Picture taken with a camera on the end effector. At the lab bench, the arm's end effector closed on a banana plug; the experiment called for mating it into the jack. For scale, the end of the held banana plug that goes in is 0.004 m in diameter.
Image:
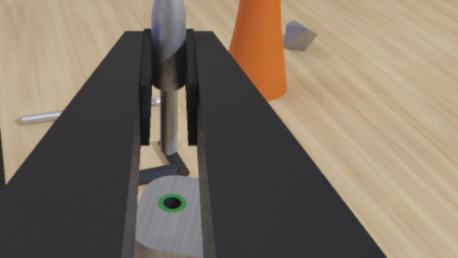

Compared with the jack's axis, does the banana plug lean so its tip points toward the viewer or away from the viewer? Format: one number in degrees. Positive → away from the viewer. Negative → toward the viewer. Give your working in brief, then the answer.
If it were straight, the banana plug would be seen about 56° from end-on
It's seen about 54° from end-on
Its upper end leans 56 - 54 = 2° toward the viewer, so its tip points away from the viewer
Final answer: 2
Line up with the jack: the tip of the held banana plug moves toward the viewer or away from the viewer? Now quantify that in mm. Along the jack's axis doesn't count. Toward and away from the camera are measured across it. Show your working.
Tip at (168, 150), jack at (172, 203)
Gap along the axis ≈ 14.3 mm
Pushed straight in, it lands at (167, 201)
Its miss has a component of 1.4 px away from the viewer
Scale that way ≈ 2.74 px/mm
Offset = 1.4 / 2.74 = 0.5 mm
Final answer: 0.5 mm toward
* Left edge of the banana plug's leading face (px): (162, 150)
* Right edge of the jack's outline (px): (181, 203)
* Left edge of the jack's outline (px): (162, 202)
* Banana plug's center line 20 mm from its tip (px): (168, 74)
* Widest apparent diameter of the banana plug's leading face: 12 px
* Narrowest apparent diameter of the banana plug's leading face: 7 px
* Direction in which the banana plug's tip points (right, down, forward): [0.00, 0.91, 0.41]
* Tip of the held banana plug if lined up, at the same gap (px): (173, 152)
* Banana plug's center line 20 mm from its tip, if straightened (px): (170, 73)
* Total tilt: 2°
